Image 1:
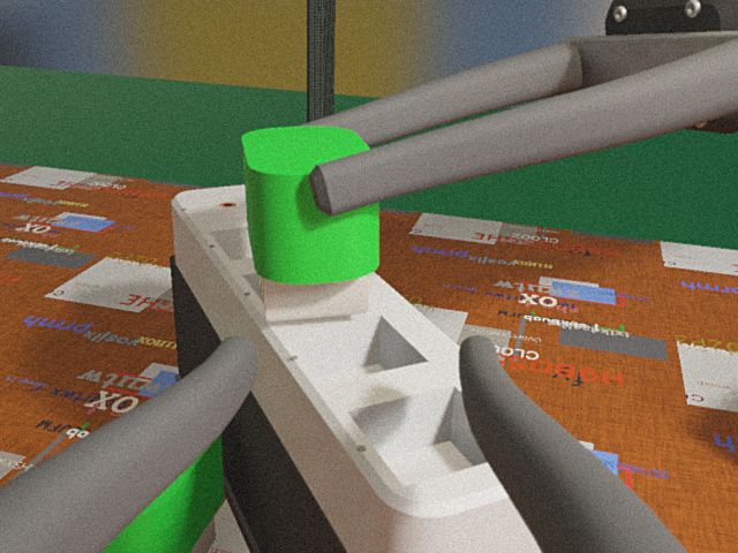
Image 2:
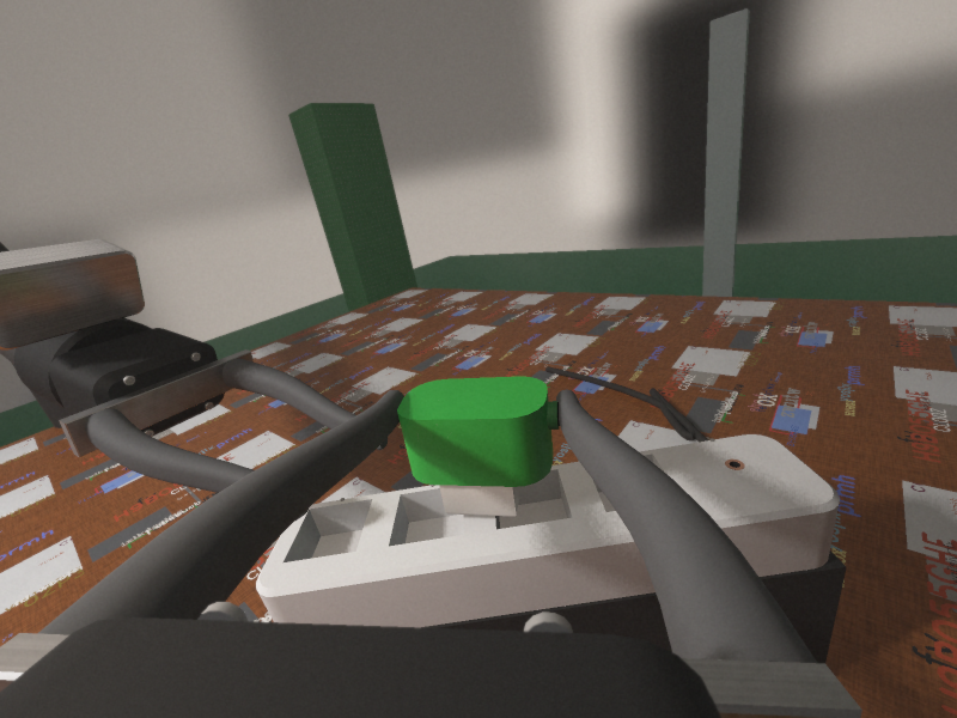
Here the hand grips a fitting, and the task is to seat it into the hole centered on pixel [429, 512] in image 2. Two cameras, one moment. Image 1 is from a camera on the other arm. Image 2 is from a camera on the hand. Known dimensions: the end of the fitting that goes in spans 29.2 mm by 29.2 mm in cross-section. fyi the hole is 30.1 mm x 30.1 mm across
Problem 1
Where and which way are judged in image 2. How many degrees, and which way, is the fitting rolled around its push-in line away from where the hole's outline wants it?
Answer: 13° clockwise.

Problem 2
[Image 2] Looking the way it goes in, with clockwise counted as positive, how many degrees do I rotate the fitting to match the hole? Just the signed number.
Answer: -13

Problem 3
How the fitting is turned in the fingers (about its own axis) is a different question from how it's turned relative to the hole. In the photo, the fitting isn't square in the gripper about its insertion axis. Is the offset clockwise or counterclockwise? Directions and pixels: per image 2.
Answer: Clockwise

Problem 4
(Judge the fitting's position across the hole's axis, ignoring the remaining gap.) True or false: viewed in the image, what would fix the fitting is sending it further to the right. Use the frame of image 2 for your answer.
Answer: False

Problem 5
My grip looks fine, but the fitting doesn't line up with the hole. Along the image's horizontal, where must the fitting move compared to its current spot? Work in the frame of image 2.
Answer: To the left of it.

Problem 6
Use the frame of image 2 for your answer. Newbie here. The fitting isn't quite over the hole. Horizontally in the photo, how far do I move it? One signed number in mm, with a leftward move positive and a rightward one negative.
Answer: +26.2 mm

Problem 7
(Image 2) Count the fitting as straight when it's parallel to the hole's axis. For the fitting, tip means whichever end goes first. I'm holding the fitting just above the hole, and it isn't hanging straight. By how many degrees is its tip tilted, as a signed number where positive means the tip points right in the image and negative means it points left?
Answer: -2°

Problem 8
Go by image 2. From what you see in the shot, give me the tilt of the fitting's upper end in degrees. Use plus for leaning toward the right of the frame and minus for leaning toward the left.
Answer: 2°

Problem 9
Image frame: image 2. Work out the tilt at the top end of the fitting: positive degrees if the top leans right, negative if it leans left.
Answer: +2°
